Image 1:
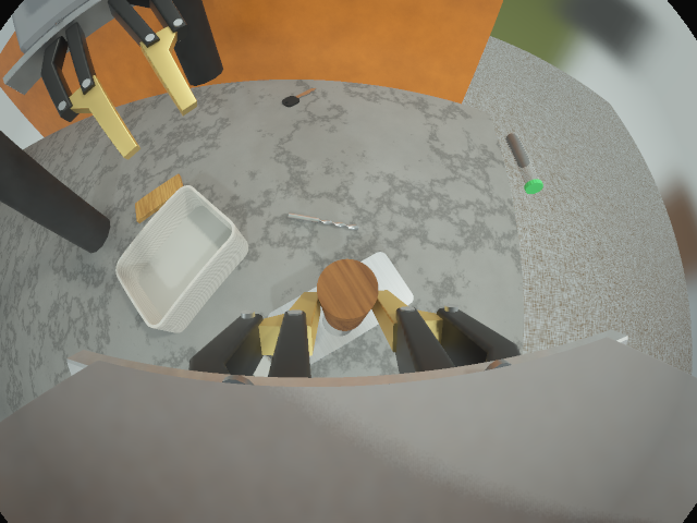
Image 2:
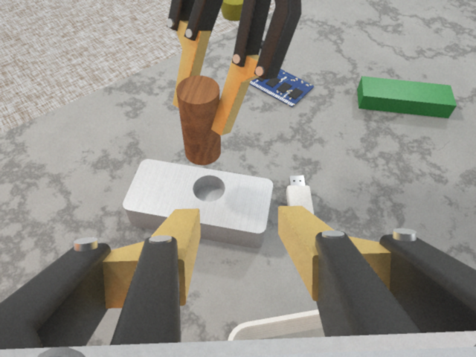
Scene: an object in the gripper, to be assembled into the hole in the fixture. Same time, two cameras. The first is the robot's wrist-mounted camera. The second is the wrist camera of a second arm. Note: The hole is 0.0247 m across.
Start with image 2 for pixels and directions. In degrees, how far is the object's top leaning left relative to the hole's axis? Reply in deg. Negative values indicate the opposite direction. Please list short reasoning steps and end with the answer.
Lower end at [203, 151]
50 mm back along its center line: [198, 94]
If it were straight, that would be at [198, 94]
The difference has a component of 0.0 px right
At about 1.76 px/mm, that's 0.0 / 1.76 = 0.0 mm
Its top leans asin(0.0 / 50) = 0° that way
Final answer: 0
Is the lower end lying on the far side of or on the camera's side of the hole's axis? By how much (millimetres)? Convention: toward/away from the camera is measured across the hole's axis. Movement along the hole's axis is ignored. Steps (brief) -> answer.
Lower end at [203, 151], hole at [209, 188]
Gap along the axis ≈ 40.6 mm
Pushed straight in, it lands at [205, 186]
Its miss has a component of 2.4 px away from the camera
Scale that way ≈ 1.07 px/mm
Offset = 2.4 / 1.07 = 2.2 mm
Final answer: far side, 2.2 mm
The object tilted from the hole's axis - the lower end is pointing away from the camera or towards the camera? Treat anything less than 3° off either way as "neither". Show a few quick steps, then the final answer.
Lower end at [203, 151]
50 mm back along its center line: [198, 94]
If it were straight, that would be at [198, 94]
The difference has a component of 0.0 px towards the camera
At about 1.18 px/mm, that's 0.0 / 1.18 = 0.0 mm
Its top leans asin(0.0 / 50) = 0° that way
Final answer: neither
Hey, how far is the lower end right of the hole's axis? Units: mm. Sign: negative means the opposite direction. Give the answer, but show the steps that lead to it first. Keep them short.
Lower end at [203, 151], hole at [209, 188]
Gap along the axis ≈ 40.6 mm
Pushed straight in, it lands at [205, 186]
Its miss has a component of 2.9 px left
Scale that way ≈ 1.32 px/mm
Offset = 2.9 / 1.32 = 2.2 mm
Final answer: -2.2
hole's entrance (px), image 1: [339, 319]
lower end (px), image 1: [344, 310]
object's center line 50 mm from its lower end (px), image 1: [347, 290]
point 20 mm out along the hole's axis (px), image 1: [339, 315]
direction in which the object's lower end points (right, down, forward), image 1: [-0.03, 0.31, 0.95]
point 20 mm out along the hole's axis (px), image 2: [207, 172]
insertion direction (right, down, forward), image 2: [-0.02, 0.59, 0.80]
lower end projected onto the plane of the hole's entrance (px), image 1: [343, 319]
